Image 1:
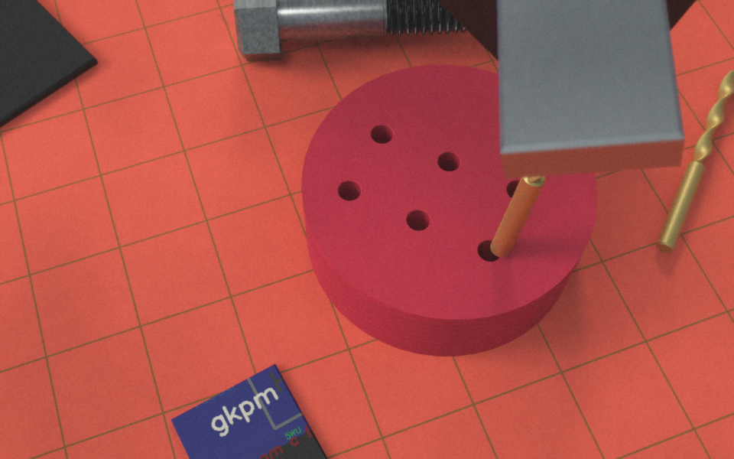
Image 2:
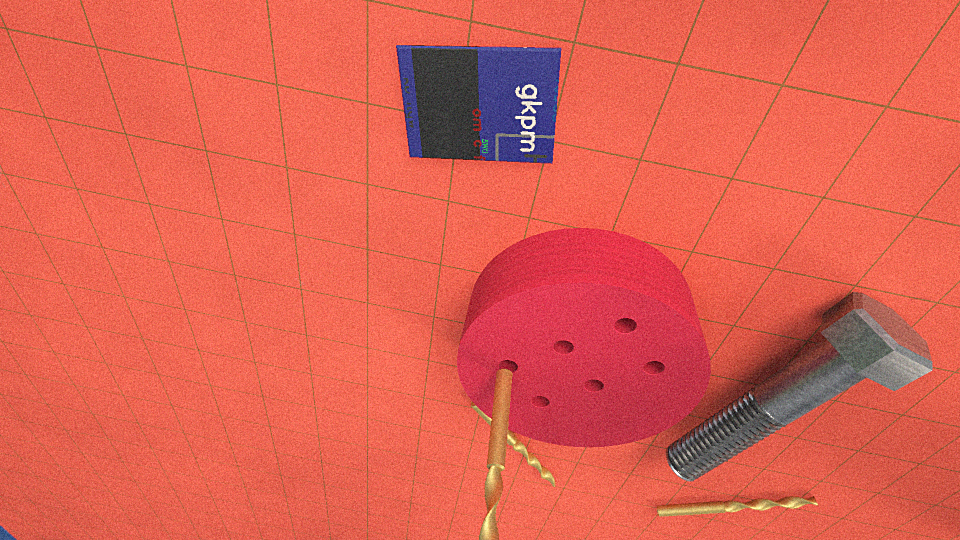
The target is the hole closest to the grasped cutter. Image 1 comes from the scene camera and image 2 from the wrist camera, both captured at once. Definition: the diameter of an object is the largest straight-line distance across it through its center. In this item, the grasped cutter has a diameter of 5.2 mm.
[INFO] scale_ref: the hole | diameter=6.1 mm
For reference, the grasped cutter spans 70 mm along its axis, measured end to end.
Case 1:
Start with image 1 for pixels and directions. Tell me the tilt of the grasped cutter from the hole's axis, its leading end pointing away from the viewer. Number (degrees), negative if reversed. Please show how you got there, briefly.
Leading end at (499, 249)
20 mm back along its center line: (521, 205)
If it were straight, that would be at (512, 211)
The difference has a component of 8.9 px away from the viewer
At about 3.67 px/mm, that's 8.9 / 3.67 = 2.4 mm
Its rear end leans asin(2.4 / 20) = 7° that way, so its leading end points toward the viewer
=> -7
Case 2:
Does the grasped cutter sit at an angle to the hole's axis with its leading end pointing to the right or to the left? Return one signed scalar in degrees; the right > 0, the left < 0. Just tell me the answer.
-4
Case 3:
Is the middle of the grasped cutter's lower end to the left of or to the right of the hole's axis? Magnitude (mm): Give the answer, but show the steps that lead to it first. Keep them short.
Leading end at (499, 249), hole at (489, 250)
Gap along the axis ≈ 0.4 mm
Pushed straight in, it lands at (499, 250)
Its miss has a component of 9.2 px to the right
Scale that way ≈ 3.97 px/mm
Offset = 9.2 / 3.97 = 2.3 mm
=> Right, 2.3 mm
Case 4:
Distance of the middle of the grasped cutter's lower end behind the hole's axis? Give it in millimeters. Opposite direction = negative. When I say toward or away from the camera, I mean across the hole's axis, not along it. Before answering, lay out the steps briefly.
Image 1: leading end at (499, 249), hole at (489, 250)
Image 2: leading end at (504, 372), hole at (508, 366)
Let g be the gap along the axis, d the offset away from image 1's camera, and s the offset to the right in image 1
s ≈ 2.3 mm
In image 1 it looks 1.0 mm out along the axis: 0.47 g + 0.88 d - 0.01 s = 1.0
In image 2 it looks 1.8 mm out along the axis: 0.76 g + 0.46 d + 0.45 s = 1.8
Solving: g = 0.4 mm, d = 0.9 mm
=> 0.9
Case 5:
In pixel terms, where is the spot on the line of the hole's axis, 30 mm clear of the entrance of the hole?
(508, 190)
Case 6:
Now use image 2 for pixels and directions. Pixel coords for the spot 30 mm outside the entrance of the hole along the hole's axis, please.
(497, 451)
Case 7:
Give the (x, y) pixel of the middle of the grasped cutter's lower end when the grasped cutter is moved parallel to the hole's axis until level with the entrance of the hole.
(504, 370)
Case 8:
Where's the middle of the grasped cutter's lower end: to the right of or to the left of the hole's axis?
Left
